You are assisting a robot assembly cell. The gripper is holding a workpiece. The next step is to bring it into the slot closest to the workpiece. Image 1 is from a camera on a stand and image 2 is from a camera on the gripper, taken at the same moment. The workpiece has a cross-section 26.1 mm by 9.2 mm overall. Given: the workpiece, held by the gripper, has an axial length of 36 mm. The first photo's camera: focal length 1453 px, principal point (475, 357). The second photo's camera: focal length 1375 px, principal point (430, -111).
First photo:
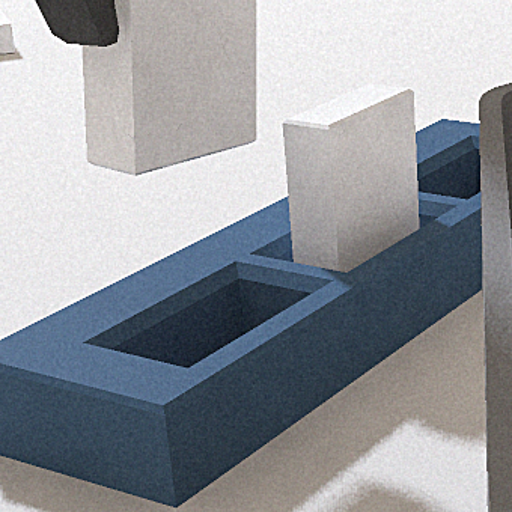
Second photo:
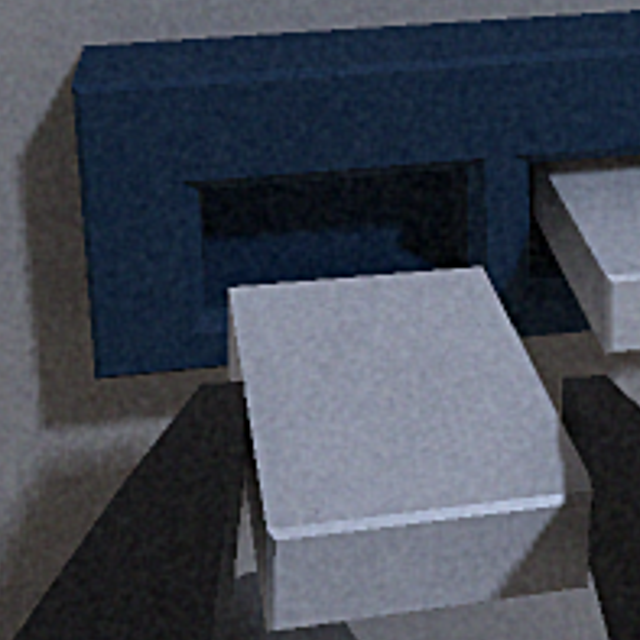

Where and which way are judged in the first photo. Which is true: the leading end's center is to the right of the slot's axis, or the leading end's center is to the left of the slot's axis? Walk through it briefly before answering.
Leading end at (175, 153), slot at (213, 310)
Gap along the axis ≈ 24.2 mm
Pushed straight in, it lands at (192, 305)
Its miss has a component of 20.7 px left
Scale that way ≈ 6.62 px/mm
Offset = 20.7 / 6.62 = 3.1 mm
Answer: left

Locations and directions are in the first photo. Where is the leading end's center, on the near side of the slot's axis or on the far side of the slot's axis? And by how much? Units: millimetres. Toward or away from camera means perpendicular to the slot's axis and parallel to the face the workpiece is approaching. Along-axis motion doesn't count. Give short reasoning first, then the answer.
The first photo: leading end at (175, 153), slot at (213, 310)
The second photo: leading end at (356, 314), slot at (337, 245)
Let g be the gap along the axis, d the offset away from the first photo's camera, and s the offset to the right in the first photo
s ≈ -3.1 mm
In the first photo it looks 23.4 mm out along the axis: 0.92 g + 0.38 d = 23.4
In the second photo it looks 0.6 mm across the axis (right is positive): 0.83 d + 0.55 s = 0.6
Solving: g = 24.3 mm, d = 2.8 mm
Answer: 2.8 mm to the far side

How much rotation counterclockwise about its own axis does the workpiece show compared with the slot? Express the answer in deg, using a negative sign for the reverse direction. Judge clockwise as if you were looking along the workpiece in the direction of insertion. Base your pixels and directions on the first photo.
-3
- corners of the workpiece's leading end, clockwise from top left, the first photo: (93, 165), (211, 133), (251, 143), (135, 175)
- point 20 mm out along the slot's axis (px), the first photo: (200, 185)
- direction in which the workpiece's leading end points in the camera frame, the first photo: [-0.06, 0.92, 0.39]
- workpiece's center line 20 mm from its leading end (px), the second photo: (394, 434)
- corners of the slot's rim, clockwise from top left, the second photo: (197, 196), (469, 174), (471, 292), (205, 317)
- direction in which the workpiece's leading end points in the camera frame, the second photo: [-0.22, -0.24, 0.94]
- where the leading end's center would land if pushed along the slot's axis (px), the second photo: (337, 213)

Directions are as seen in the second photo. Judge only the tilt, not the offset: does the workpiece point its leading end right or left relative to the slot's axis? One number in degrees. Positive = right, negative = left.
-4
